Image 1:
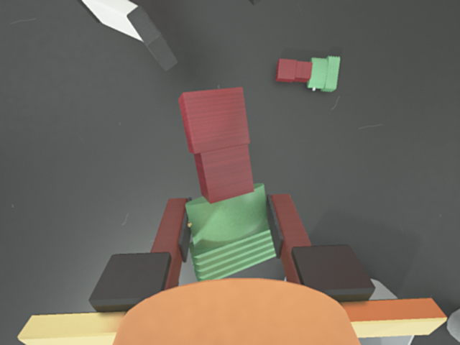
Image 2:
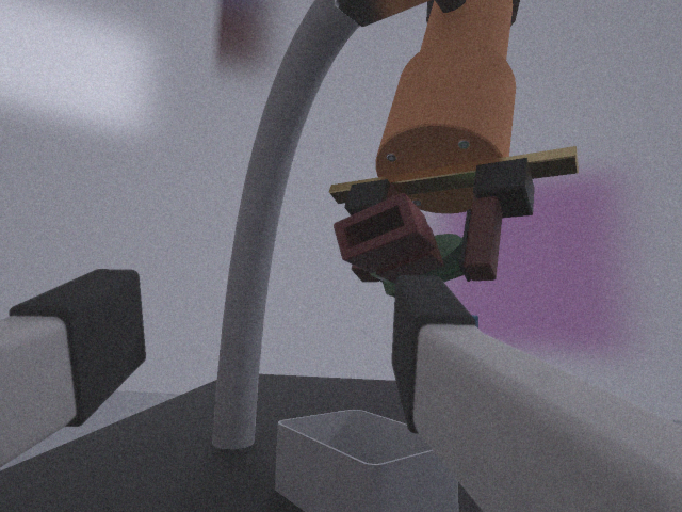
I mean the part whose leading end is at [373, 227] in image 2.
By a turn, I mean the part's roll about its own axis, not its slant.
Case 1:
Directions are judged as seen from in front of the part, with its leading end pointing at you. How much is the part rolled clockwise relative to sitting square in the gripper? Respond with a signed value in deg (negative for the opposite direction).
-20

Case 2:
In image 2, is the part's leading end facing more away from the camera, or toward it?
Toward

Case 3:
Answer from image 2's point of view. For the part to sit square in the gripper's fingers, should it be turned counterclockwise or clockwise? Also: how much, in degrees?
20° clockwise

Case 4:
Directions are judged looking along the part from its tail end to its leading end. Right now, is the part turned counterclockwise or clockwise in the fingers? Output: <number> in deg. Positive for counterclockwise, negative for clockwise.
-20
